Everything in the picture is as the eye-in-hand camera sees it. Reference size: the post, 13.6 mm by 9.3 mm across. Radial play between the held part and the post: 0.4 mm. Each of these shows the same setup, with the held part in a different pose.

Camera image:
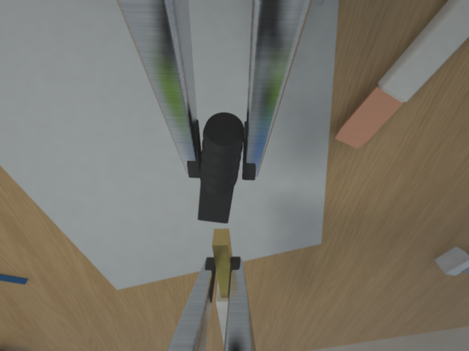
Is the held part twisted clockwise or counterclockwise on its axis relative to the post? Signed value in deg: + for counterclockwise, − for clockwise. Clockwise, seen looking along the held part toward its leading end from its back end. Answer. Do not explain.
0
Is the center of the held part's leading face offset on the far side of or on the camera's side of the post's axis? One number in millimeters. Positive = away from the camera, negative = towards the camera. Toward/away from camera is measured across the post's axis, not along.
-9.3
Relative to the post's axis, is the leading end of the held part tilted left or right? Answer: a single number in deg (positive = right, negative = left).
-12
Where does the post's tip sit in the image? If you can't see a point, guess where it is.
(220, 236)
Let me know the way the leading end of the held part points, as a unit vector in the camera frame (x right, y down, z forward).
[-0.13, 0.81, 0.57]

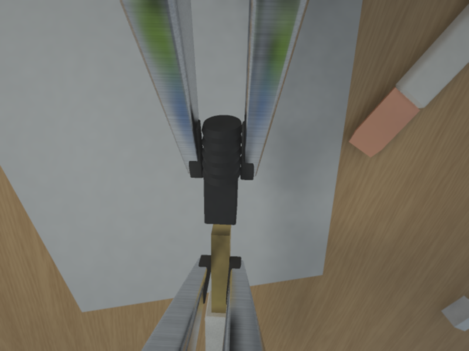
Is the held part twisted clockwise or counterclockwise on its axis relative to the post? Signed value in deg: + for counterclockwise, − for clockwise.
0
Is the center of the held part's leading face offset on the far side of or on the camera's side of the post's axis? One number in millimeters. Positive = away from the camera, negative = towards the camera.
0.0
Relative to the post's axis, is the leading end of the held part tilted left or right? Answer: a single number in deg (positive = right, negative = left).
0
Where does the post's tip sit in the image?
(221, 227)
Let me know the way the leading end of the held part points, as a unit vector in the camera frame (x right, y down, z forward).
[-0.03, 0.92, 0.39]

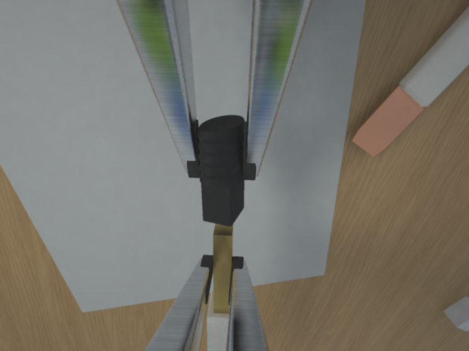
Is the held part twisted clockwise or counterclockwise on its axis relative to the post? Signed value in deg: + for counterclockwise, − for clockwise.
-18
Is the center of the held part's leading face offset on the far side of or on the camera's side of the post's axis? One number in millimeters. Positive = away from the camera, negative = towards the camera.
1.6
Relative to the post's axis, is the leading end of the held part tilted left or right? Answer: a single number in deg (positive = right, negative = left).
1
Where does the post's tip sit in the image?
(223, 227)
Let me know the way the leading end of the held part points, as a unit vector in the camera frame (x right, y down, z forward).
[0.00, 0.91, 0.41]

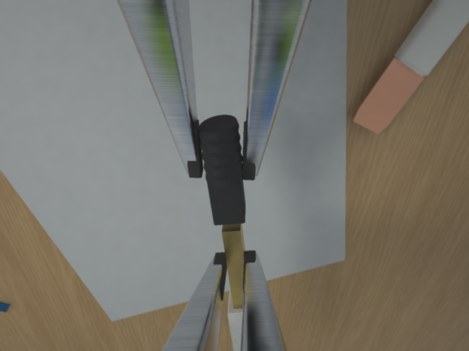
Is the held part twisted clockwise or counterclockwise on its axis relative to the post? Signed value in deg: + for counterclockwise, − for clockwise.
0
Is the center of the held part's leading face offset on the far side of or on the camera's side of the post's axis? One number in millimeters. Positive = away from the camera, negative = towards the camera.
0.0
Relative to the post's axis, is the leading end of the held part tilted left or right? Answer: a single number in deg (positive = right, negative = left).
0
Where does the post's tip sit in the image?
(231, 223)
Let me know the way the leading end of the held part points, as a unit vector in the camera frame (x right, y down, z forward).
[0.11, 0.91, 0.40]

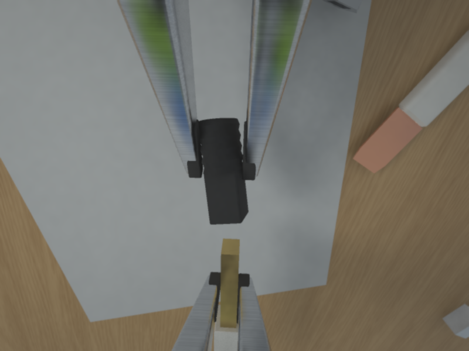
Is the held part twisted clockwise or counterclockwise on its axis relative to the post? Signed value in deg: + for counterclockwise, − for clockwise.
-9
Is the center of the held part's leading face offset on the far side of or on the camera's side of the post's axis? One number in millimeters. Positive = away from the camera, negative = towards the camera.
-6.0
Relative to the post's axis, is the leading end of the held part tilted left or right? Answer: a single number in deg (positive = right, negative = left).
8
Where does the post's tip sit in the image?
(230, 246)
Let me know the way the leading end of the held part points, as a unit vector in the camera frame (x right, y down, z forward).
[0.11, 0.99, 0.12]

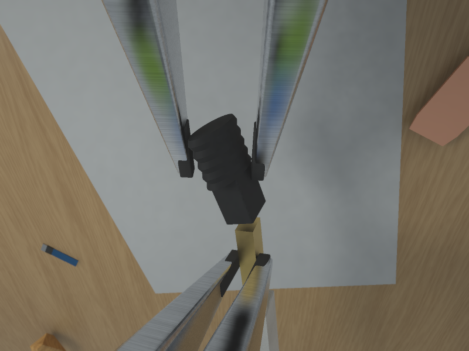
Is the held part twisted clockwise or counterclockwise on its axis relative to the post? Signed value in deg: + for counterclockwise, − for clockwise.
-6
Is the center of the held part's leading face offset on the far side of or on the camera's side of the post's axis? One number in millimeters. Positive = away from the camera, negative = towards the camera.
-0.2
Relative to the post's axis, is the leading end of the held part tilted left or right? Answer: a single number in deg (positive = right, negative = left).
14
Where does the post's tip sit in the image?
(247, 223)
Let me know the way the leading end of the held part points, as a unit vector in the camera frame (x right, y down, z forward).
[0.35, 0.86, 0.36]

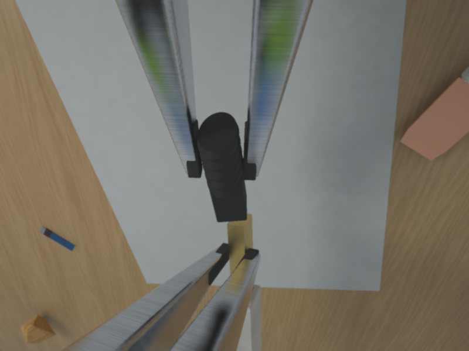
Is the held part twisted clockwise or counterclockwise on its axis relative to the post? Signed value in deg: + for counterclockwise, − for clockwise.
19
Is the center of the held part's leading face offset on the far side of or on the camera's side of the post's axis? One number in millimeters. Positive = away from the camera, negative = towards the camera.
-2.0
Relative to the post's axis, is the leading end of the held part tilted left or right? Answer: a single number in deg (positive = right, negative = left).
5
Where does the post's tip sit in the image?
(239, 219)
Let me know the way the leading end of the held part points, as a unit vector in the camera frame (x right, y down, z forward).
[0.13, 0.77, 0.63]

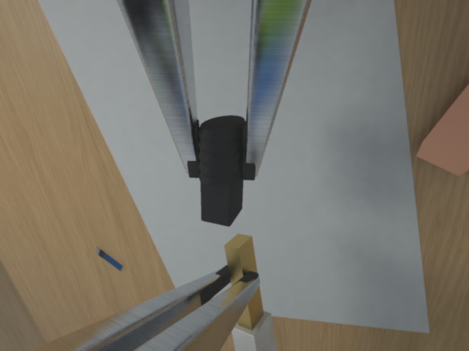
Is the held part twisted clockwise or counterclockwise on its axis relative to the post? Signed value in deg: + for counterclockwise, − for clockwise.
14
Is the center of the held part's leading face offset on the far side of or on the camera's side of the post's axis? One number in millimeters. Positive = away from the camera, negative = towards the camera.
-5.9
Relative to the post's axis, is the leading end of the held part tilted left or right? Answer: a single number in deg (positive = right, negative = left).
-9
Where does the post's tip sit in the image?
(238, 240)
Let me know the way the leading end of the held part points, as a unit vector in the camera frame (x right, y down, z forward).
[-0.03, 0.92, 0.39]
